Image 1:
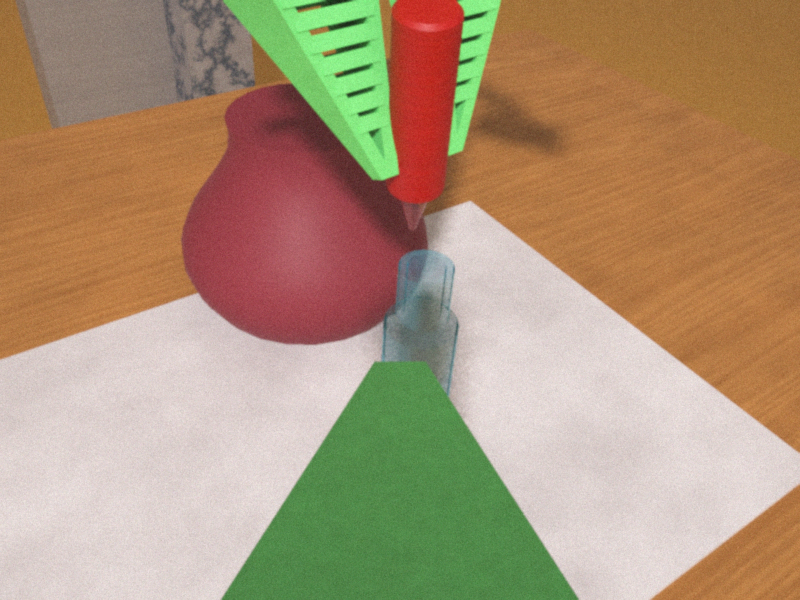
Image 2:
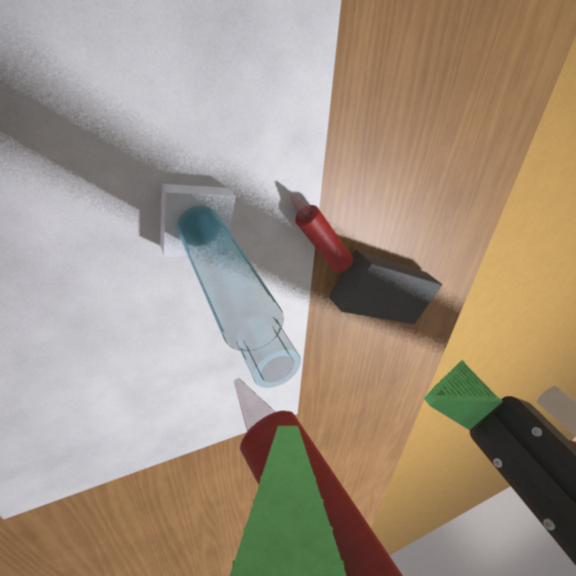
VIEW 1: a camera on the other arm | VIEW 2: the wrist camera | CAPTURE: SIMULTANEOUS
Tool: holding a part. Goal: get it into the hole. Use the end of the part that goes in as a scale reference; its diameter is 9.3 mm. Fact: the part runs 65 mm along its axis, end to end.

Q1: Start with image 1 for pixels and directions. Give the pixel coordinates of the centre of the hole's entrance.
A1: [426, 266]

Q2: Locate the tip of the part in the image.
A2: [412, 227]

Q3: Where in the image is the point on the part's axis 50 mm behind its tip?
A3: [423, 69]

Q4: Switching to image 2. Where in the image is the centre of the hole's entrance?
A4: [277, 369]

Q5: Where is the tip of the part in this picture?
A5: [236, 380]

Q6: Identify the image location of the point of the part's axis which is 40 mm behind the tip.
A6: [326, 529]

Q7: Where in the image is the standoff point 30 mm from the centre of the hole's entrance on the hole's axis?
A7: [328, 461]

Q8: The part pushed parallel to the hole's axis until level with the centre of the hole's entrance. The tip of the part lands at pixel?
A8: [233, 372]

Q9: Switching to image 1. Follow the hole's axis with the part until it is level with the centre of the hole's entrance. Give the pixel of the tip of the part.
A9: [411, 236]

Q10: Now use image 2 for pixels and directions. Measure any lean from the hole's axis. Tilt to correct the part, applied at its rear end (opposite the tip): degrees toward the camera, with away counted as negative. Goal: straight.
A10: 9°

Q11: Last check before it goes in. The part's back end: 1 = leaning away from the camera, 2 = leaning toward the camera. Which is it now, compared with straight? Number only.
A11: 1

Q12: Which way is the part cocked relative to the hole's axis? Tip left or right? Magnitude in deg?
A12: left, 6 degrees

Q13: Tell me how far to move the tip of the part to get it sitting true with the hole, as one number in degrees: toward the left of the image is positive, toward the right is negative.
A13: -6°

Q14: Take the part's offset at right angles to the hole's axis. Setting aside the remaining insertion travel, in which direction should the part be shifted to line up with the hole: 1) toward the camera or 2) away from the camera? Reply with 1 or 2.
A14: 2

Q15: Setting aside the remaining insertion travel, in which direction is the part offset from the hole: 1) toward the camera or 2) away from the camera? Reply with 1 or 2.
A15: 1

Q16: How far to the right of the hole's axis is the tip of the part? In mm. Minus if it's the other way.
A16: -11.4

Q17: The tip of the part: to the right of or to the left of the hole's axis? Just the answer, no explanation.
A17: left
